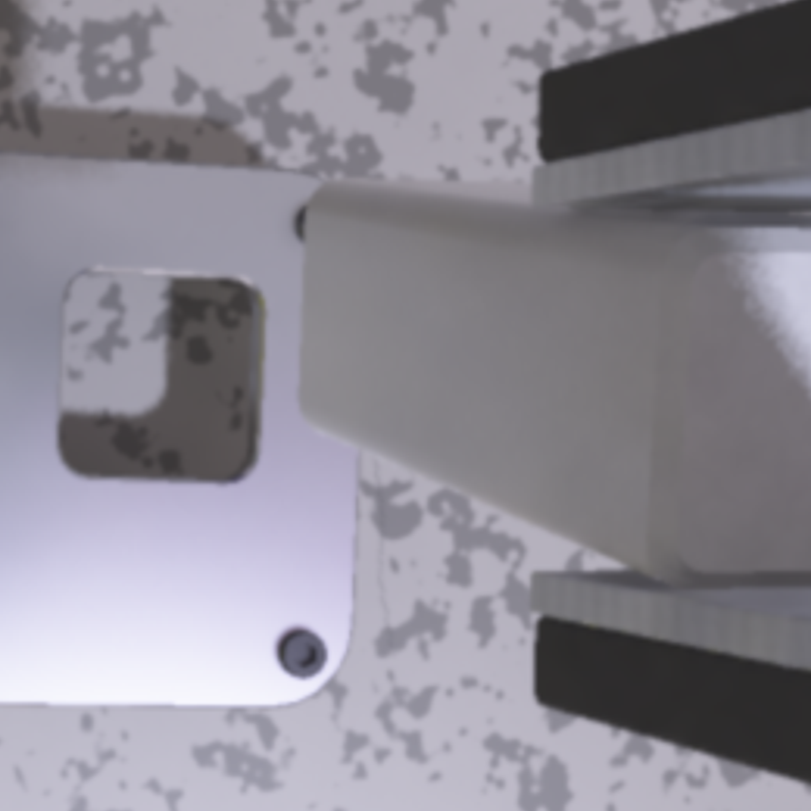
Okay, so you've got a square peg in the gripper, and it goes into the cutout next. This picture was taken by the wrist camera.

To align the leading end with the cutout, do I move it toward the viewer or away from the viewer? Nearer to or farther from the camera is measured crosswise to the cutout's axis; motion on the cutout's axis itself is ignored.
toward

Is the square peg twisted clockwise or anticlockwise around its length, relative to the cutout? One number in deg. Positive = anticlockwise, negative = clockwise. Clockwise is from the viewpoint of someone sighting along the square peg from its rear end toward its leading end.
2

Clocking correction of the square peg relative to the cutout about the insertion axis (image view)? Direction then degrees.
CW 2 deg

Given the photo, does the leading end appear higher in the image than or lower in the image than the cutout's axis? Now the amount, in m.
0.0048 m higher

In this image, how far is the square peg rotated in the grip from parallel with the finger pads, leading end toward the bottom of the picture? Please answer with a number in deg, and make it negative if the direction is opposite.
-7

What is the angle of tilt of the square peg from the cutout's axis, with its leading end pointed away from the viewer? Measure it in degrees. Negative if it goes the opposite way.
1

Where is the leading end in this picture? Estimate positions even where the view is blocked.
[418, 307]

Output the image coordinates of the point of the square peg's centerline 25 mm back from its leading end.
[547, 340]

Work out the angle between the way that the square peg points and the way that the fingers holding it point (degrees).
7

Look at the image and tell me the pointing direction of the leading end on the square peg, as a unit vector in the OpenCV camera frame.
[-0.23, -0.14, 0.96]

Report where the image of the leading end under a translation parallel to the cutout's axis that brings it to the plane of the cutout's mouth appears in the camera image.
[196, 325]

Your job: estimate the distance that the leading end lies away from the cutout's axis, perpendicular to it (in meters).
0.0060
